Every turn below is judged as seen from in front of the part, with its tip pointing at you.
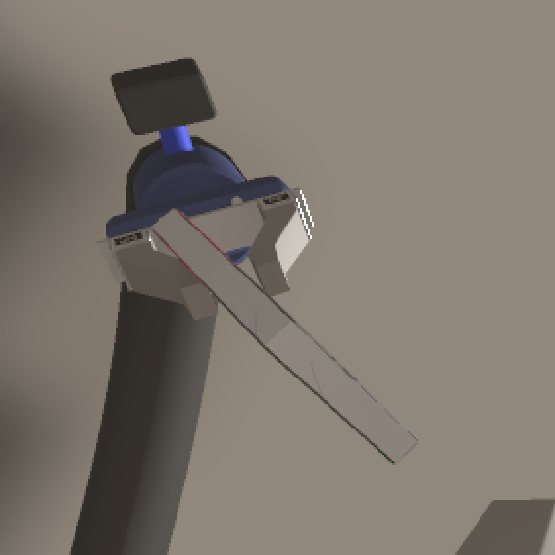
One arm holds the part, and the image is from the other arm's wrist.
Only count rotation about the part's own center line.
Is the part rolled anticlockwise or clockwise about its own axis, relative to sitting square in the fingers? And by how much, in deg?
22.5° anticlockwise
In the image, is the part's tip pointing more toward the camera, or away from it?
Toward
